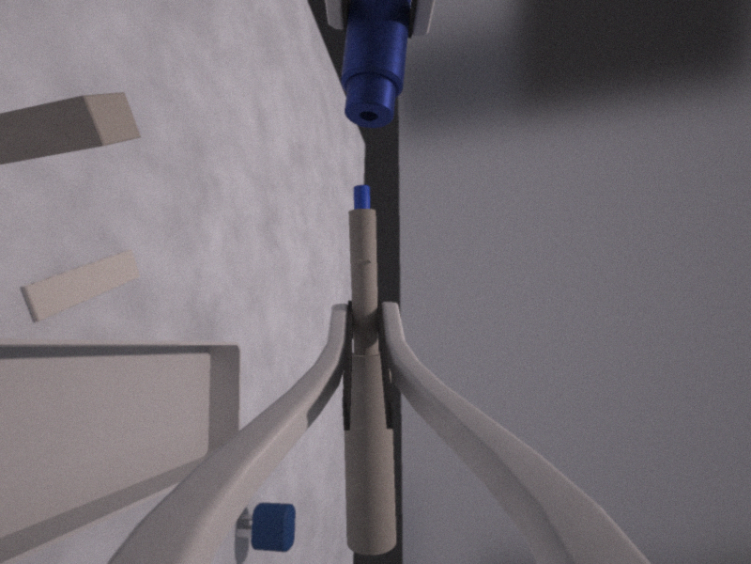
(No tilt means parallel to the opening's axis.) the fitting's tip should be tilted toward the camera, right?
no
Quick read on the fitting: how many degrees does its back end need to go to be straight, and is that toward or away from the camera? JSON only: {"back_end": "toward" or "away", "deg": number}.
{"back_end": "toward", "deg": 4}
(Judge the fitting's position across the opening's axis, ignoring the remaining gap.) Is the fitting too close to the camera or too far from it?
Too far
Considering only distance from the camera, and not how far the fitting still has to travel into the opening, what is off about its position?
It is too far from the camera
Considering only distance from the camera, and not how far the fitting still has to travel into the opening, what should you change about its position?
Move it closer to the camera
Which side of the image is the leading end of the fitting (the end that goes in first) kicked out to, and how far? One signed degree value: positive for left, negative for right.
7°
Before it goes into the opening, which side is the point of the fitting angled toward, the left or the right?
It's angled toward the left.
